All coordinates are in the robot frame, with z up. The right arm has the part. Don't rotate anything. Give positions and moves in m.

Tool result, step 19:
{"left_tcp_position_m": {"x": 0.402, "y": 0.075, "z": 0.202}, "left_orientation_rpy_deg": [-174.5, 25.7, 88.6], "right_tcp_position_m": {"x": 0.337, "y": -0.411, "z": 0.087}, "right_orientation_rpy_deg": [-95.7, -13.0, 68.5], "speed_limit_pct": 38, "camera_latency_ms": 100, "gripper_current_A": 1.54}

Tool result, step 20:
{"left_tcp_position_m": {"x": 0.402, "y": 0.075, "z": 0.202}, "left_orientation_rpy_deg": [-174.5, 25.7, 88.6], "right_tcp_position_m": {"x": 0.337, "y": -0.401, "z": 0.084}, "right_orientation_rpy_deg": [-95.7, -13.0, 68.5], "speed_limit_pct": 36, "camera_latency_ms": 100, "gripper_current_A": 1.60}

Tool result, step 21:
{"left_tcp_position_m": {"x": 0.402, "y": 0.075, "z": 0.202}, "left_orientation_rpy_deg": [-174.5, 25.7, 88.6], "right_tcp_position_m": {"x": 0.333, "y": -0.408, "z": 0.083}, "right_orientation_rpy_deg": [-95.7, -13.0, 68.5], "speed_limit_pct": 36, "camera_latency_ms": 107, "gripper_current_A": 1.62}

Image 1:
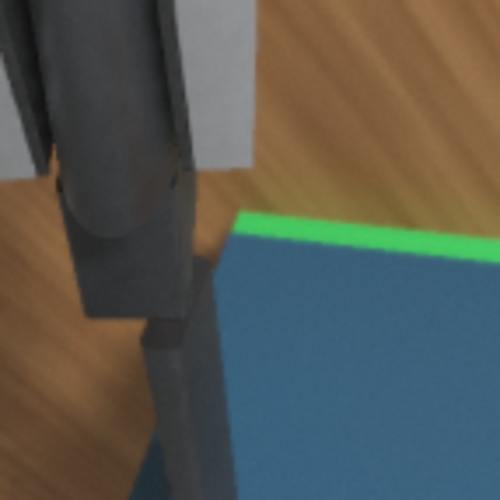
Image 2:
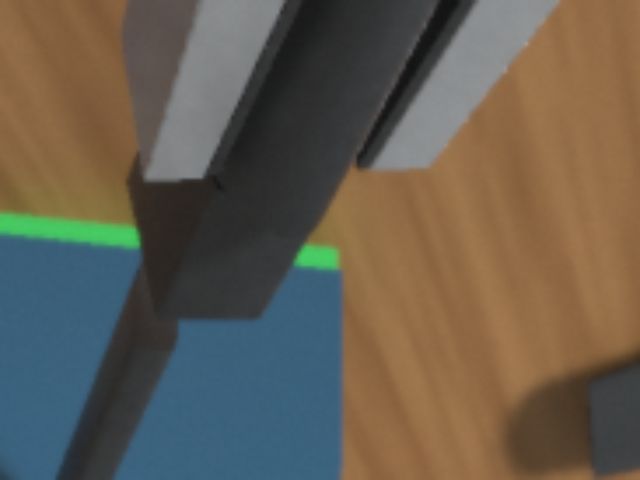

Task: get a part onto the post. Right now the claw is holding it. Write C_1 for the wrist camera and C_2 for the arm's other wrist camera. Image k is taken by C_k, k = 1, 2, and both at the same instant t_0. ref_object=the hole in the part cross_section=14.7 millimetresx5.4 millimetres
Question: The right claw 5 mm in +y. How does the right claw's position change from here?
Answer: {"x": 0.000, "y": 0.005, "z": 0.000}
